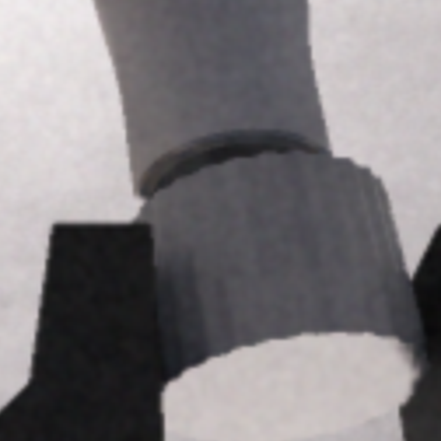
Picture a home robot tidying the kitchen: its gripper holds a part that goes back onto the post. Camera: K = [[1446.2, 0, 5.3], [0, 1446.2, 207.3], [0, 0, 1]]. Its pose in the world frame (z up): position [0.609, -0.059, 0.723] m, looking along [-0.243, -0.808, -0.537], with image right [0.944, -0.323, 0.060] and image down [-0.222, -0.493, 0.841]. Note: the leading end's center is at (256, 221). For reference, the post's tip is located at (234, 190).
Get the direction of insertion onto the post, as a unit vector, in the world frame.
[0.00, 0.00, -1.00]

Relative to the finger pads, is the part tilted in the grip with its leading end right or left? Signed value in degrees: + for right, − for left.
-5

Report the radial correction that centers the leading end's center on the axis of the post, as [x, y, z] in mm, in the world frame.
[-1.7, -2.5, 0.0]

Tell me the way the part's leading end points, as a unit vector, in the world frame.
[-0.02, 0.05, -1.00]

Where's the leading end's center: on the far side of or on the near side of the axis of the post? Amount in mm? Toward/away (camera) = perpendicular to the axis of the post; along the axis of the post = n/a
2.7 mm to the near side

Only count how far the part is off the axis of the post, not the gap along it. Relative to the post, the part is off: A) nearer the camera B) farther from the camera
A

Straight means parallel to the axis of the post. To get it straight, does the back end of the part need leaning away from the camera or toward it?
Toward the camera

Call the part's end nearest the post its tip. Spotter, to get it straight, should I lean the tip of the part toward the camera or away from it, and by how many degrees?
Away from the camera, 3°

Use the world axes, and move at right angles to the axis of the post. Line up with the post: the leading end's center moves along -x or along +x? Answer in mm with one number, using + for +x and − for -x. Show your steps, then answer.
Move right ≈ -1.4 mm, along [1.00, -0.10, 0.00]
Move to the far side ≈ 2.7 mm, along [-0.10, -1.00, 0.00]
x: -1.4 × 1.0 + 2.7 × -0.1 = -1.7 mm
=> -1.7

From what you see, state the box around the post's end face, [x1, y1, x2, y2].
[135, 132, 336, 242]

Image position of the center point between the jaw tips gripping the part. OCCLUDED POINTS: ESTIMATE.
(276, 281)

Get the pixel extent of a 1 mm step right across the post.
10.8

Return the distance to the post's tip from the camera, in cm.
13.8 cm

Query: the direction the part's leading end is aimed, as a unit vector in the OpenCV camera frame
[-0.09, -0.86, 0.50]

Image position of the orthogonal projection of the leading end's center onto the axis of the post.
(243, 238)

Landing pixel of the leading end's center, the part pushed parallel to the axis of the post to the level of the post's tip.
(247, 172)

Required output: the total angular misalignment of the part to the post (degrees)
3
